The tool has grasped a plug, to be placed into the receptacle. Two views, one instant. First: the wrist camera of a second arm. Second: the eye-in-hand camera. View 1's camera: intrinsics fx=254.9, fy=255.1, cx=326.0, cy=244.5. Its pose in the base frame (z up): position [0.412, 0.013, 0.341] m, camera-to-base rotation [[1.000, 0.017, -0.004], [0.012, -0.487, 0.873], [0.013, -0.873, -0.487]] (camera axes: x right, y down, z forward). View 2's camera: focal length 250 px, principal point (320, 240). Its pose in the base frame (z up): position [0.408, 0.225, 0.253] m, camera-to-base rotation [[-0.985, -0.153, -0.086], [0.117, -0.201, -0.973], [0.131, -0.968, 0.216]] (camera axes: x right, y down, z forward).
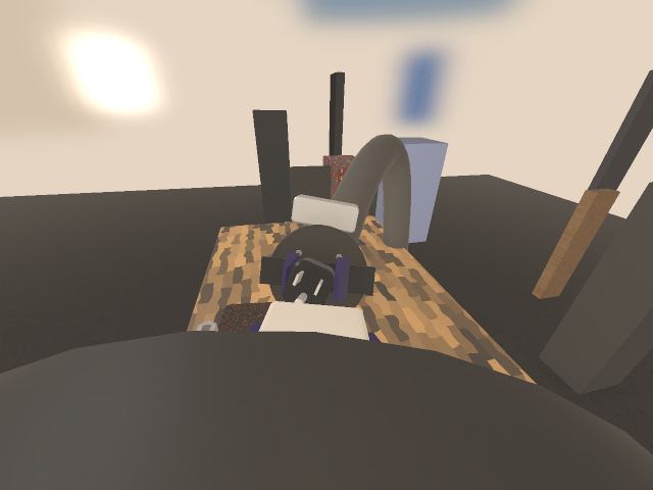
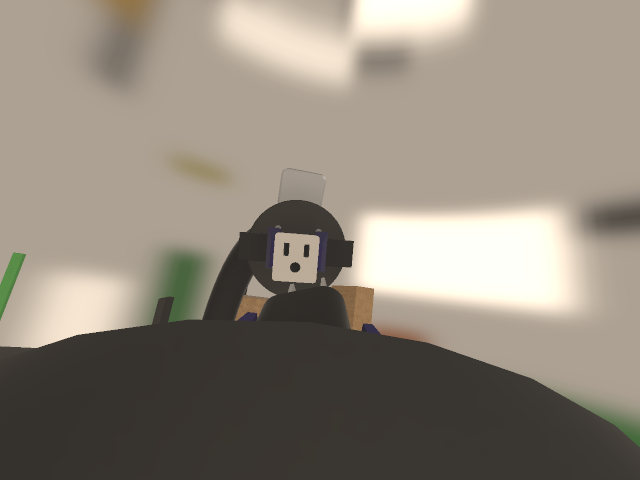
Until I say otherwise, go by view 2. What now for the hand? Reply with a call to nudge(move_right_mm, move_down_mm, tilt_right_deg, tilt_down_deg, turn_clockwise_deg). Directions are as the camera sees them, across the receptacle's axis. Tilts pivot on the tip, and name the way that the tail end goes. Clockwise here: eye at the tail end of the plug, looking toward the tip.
nudge(-7.4, -10.7, 6, -14, 18)
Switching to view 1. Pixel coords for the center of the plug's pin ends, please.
(302, 293)
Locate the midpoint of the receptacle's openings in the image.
(313, 348)
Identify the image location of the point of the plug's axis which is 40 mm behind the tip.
(311, 282)
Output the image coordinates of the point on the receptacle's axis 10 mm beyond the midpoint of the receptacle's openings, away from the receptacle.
(314, 329)
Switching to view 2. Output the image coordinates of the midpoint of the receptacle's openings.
(295, 258)
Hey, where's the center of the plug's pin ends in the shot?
(312, 298)
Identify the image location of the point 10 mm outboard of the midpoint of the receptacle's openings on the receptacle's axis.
(295, 259)
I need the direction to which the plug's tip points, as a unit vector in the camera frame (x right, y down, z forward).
[0.02, -0.28, 0.96]
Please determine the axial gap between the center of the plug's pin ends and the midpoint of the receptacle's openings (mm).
56.4 mm
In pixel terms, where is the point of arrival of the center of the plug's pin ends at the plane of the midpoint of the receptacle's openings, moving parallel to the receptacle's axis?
(307, 274)
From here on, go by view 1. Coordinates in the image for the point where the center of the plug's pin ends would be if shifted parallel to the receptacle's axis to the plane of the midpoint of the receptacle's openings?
(285, 372)
